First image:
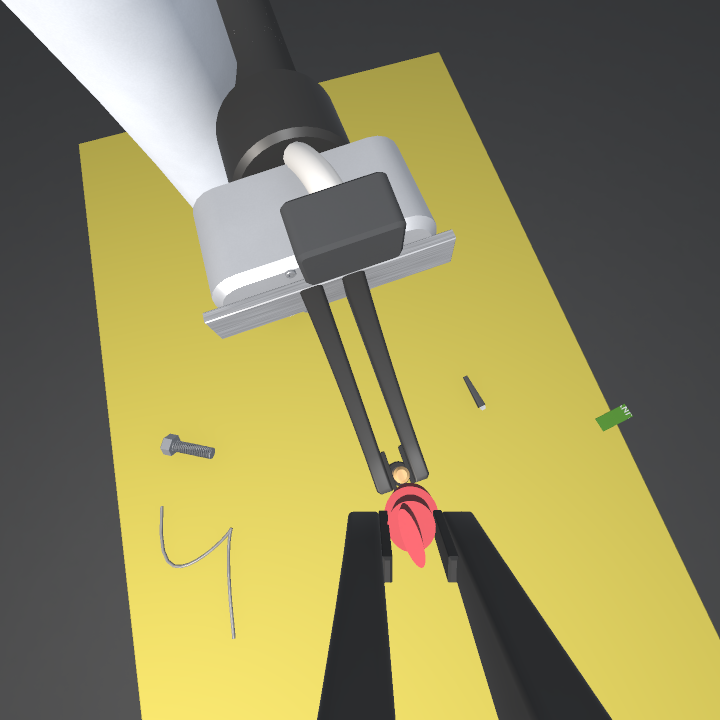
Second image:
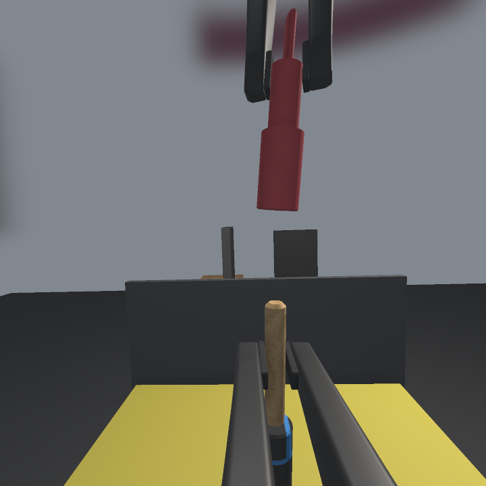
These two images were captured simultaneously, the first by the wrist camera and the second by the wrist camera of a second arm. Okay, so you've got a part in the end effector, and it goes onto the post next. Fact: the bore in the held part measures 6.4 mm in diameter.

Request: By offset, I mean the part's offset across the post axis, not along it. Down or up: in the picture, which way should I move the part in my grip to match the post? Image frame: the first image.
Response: up
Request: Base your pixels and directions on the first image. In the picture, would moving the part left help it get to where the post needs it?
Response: Yes
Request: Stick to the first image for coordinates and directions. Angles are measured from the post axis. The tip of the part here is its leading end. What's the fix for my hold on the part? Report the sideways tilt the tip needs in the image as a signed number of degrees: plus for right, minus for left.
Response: -4°
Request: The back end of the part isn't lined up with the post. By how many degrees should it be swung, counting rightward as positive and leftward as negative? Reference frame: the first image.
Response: +4°
